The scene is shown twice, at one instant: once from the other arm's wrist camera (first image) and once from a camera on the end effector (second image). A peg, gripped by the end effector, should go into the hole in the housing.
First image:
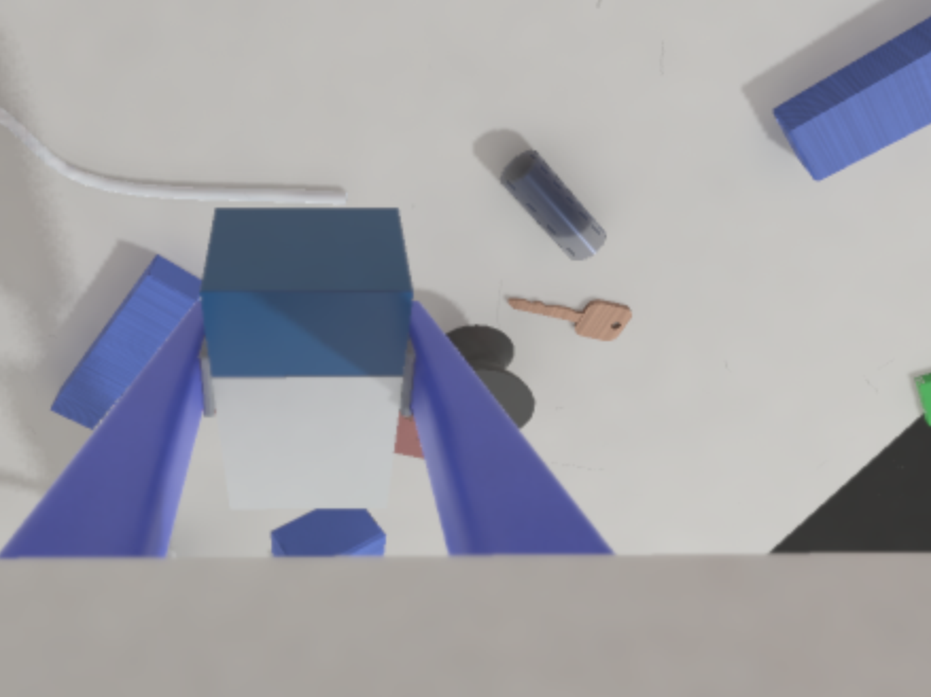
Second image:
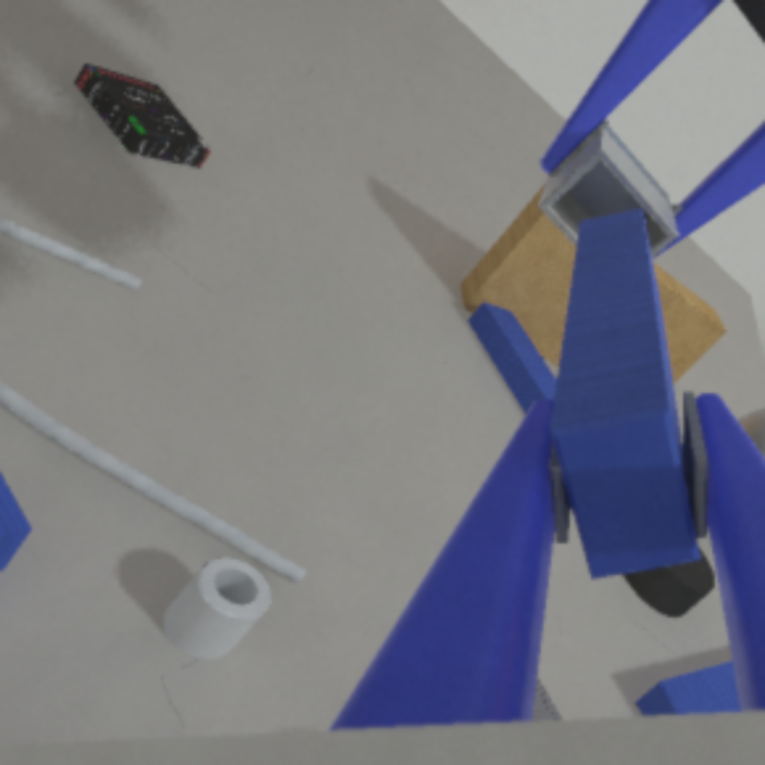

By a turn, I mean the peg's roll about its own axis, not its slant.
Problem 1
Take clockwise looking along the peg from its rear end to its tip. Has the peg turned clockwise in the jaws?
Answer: No
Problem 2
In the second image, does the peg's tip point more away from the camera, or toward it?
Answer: Away
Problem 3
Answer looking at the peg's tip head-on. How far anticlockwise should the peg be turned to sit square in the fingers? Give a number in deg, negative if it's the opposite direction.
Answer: 10
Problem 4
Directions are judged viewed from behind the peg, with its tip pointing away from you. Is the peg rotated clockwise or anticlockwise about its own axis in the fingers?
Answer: Anticlockwise
